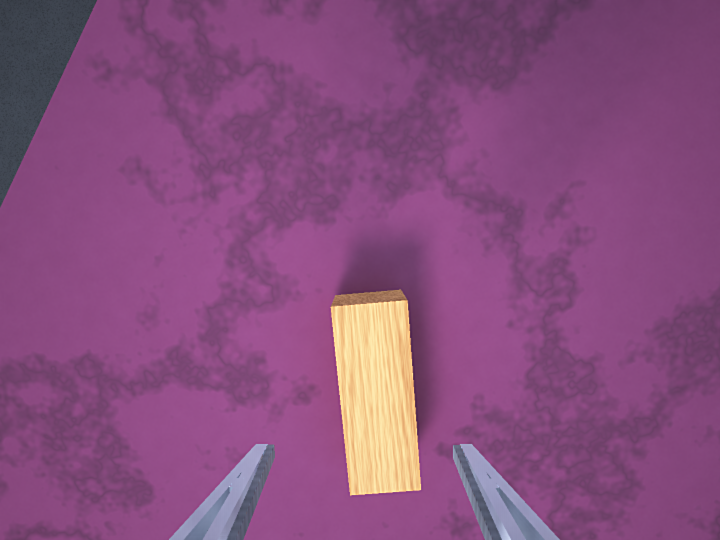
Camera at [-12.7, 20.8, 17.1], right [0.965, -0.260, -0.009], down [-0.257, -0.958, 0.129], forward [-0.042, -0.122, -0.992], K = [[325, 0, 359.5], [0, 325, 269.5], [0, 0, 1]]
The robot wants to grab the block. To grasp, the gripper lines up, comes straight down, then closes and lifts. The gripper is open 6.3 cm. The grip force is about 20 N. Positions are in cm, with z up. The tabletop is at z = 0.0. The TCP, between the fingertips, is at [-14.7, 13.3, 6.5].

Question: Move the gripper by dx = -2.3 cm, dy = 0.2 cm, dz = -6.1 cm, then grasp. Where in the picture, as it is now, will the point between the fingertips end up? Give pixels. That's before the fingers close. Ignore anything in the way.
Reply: [322, 380]

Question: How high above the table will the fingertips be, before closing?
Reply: 0.4 cm

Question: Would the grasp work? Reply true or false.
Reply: false

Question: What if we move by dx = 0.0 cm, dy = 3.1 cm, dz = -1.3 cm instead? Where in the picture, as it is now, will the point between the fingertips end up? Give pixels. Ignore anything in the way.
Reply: [342, 354]

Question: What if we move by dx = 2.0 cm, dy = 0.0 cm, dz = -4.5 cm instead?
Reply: [402, 378]

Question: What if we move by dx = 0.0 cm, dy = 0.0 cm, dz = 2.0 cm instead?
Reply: [363, 497]
